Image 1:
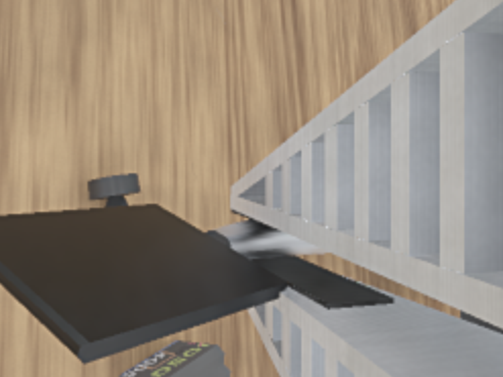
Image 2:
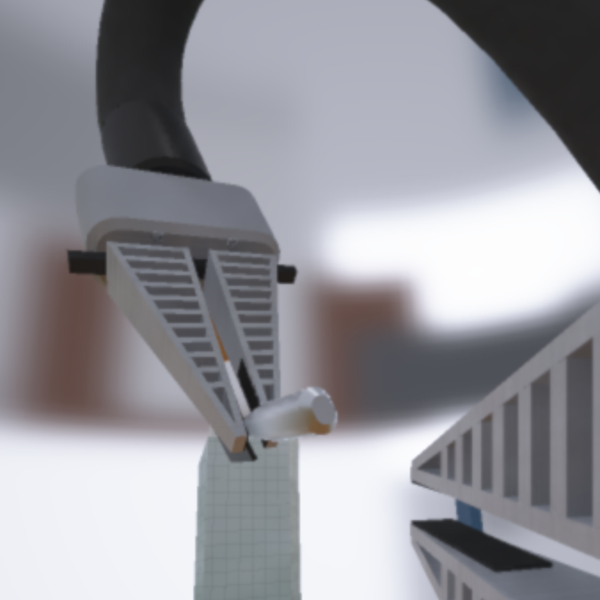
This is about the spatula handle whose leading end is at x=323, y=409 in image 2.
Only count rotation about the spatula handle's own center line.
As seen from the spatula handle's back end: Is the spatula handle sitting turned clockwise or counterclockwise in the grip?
clockwise
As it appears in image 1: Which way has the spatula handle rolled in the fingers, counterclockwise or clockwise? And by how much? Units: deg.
clockwise, 19.9 deg
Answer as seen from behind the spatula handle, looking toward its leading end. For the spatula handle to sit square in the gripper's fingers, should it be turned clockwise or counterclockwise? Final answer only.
counterclockwise
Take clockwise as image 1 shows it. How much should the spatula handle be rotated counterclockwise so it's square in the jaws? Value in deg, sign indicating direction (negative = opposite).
19.9
